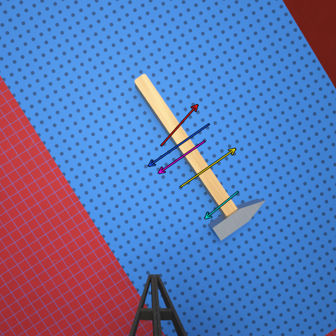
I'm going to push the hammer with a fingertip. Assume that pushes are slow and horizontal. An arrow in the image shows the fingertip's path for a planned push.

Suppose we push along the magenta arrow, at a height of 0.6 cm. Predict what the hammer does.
It slides, and turns counterclockwise by about 35° (seen from above).
